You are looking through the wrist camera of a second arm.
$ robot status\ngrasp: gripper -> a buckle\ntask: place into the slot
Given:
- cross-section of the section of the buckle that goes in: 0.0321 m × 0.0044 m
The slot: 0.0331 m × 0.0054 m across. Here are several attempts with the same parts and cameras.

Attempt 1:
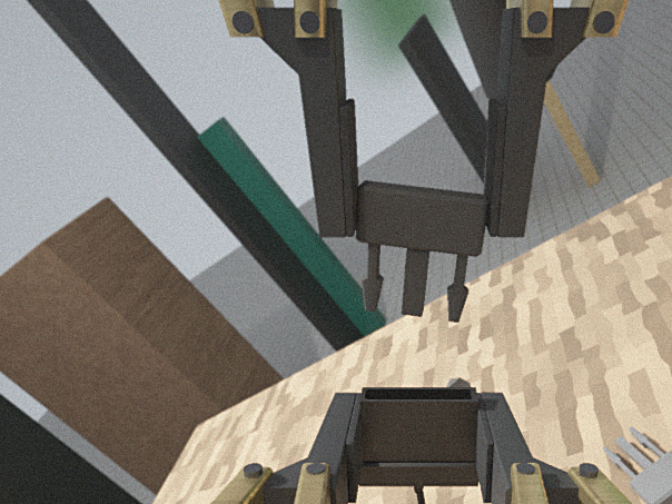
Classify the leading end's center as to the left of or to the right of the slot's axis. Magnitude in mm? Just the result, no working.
left, 2 mm

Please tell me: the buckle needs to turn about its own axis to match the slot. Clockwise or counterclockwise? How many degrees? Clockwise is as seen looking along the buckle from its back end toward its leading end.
counterclockwise, 7.0°

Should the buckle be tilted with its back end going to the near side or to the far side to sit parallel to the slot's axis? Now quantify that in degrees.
far side, 2.3°

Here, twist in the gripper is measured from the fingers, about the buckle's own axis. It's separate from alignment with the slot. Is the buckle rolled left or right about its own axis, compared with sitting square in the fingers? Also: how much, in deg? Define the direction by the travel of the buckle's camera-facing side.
left, 7.1°

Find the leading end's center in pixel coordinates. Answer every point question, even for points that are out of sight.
(412, 313)

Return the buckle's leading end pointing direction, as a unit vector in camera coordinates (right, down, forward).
[-0.08, 0.86, 0.50]

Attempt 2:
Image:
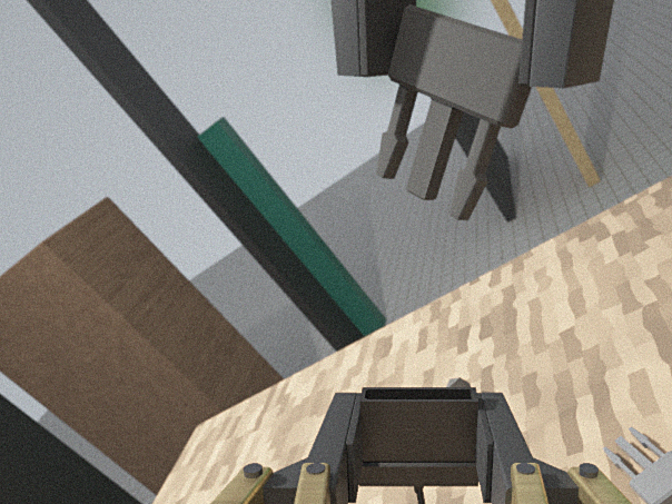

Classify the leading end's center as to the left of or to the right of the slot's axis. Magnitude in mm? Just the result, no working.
0 mm

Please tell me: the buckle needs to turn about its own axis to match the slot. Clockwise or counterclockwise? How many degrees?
counterclockwise, 44.0°

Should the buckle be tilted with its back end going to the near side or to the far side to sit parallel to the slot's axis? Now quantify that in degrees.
far side, 0.3°

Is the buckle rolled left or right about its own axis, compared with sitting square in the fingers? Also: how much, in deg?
left, 7.9°

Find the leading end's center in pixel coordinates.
(420, 196)

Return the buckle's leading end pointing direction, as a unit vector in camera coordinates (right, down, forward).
[-0.28, 0.85, 0.45]

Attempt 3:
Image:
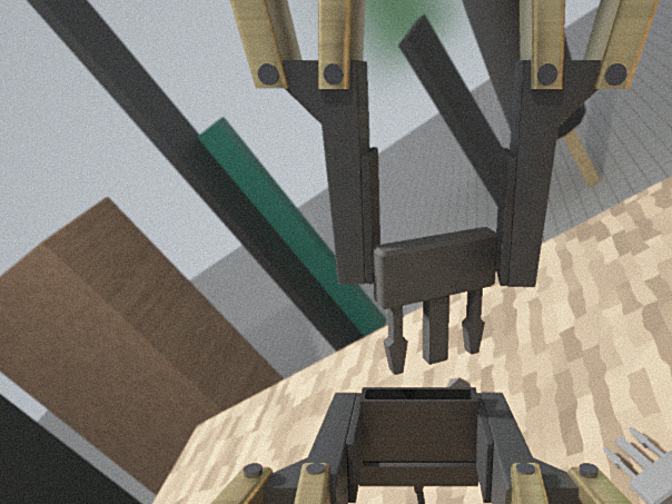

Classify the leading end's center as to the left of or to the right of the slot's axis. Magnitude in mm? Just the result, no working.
right, 5 mm

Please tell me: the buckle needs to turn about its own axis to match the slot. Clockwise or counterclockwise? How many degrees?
clockwise, 26.2°

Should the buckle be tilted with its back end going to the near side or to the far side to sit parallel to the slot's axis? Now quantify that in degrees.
far side, 0.9°

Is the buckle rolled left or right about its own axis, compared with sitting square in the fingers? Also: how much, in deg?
right, 29.4°

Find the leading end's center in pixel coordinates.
(435, 360)

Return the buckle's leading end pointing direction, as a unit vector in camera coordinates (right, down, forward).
[0.00, 0.88, 0.48]

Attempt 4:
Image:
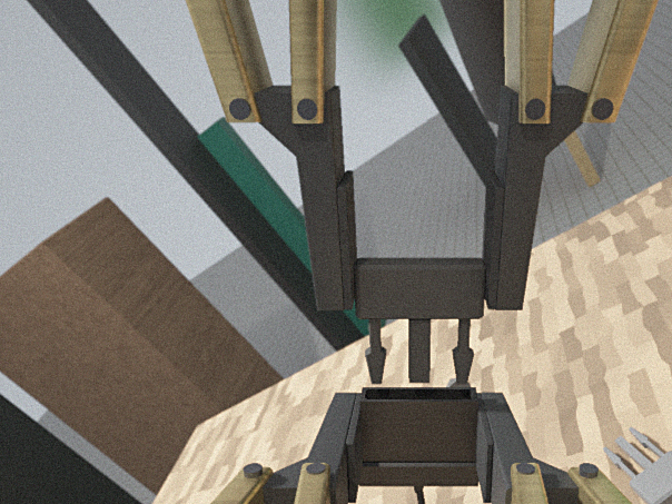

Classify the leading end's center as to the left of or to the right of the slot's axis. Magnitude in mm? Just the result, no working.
0 mm

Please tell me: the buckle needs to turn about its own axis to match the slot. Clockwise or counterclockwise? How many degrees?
0.0°

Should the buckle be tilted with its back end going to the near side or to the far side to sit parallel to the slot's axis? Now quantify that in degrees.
0.0°

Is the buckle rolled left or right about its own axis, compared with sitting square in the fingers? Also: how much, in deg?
0.0°

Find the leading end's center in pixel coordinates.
(419, 380)

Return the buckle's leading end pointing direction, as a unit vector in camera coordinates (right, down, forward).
[0.00, 0.88, 0.47]

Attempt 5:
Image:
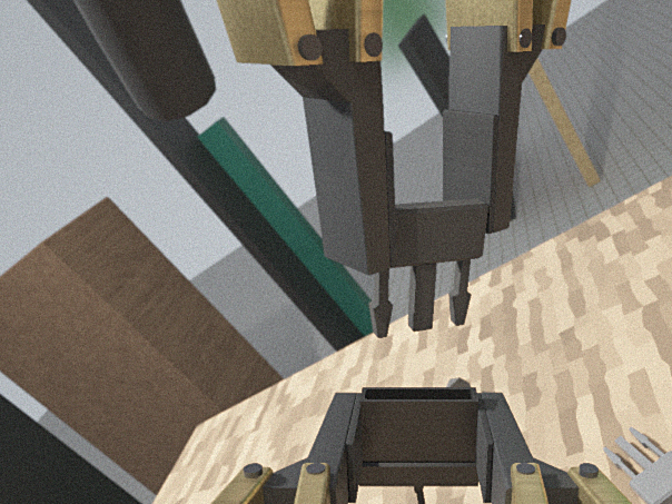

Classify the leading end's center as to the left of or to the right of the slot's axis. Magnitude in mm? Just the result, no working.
0 mm

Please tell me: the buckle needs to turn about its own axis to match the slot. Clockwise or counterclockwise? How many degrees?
clockwise, 22.9°

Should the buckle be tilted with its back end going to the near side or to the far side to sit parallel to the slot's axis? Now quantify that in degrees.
far side, 0.2°

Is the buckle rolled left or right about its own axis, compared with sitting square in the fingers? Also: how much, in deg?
left, 19.3°

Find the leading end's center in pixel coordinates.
(419, 328)

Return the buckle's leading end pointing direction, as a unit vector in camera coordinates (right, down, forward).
[-0.05, 0.88, 0.47]

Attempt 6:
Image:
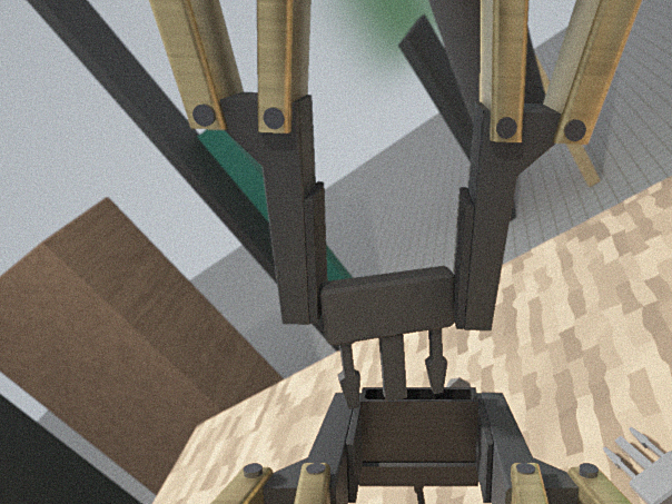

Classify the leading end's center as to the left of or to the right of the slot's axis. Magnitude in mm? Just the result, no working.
left, 7 mm

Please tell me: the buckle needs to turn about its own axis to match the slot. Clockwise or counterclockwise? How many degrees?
clockwise, 13.9°

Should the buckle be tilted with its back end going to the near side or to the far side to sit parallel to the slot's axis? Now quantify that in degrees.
far side, 0.7°

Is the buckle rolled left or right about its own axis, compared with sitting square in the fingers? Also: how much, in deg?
right, 14.0°

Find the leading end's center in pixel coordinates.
(395, 396)

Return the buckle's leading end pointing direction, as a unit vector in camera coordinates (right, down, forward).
[0.04, 0.88, 0.48]
